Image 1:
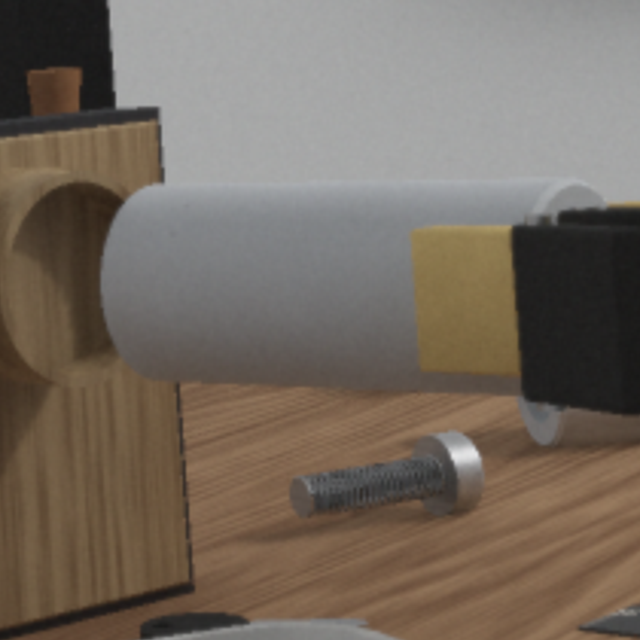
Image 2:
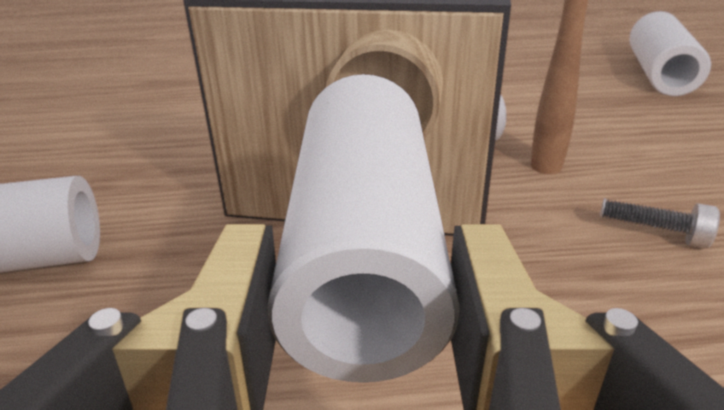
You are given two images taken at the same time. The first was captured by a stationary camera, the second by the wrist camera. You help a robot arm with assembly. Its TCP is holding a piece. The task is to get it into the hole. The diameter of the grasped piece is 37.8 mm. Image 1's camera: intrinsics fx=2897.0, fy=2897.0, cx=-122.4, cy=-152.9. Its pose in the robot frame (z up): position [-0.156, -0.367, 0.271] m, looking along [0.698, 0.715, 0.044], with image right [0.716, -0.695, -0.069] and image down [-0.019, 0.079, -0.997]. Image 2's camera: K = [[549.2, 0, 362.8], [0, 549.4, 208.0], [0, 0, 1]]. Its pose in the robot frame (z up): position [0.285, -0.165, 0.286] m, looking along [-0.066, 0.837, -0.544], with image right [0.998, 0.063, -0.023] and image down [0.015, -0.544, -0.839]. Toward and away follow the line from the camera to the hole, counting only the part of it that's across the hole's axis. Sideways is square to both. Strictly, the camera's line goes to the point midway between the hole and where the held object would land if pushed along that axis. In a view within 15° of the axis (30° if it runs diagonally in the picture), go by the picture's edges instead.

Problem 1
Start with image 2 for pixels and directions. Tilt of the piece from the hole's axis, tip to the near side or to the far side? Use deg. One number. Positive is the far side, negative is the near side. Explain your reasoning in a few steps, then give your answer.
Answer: Tip at (363, 129)
50 mm back along its center line: (363, 210)
If it were straight, that would be at (328, 211)
The difference has a component of 11.9 px to the near side
At about 3.16 px/mm, that's 11.9 / 3.16 = 3.8 mm
Its rear end leans asin(3.8 / 50) = 4° that way, so its tip points to the far side
=> 4
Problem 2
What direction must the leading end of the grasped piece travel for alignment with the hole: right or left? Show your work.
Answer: Tip at (363, 129), hole at (381, 102)
Gap along the axis ≈ 25.8 mm
Pushed straight in, it lands at (375, 100)
Its miss has a component of 5.7 px left
Scale that way ≈ 2.68 px/mm
Offset = 5.7 / 2.68 = 2.1 mm
=> Right
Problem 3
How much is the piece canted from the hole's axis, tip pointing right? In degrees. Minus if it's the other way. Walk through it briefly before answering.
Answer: Tip at (363, 129)
50 mm back along its center line: (363, 210)
If it were straight, that would be at (328, 211)
The difference has a component of 31.7 px right
At about 3.87 px/mm, that's 31.7 / 3.87 = 8.2 mm
Its rear end leans asin(8.2 / 50) = 9° that way, so its tip points left
=> -9
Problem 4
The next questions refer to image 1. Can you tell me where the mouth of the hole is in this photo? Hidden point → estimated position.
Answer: (81, 278)
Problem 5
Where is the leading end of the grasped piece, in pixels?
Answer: (161, 282)
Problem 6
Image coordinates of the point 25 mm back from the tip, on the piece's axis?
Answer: (268, 283)
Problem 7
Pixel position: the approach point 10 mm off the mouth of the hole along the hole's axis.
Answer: (114, 280)
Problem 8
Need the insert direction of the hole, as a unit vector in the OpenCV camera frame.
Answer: [-0.61, 0.08, 0.79]
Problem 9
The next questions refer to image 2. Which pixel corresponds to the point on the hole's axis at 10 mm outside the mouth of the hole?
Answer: (376, 112)
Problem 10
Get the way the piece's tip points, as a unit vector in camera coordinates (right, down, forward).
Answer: [0.00, -0.54, 0.84]
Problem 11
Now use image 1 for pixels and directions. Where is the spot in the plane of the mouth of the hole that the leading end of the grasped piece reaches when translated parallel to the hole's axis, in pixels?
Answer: (73, 276)
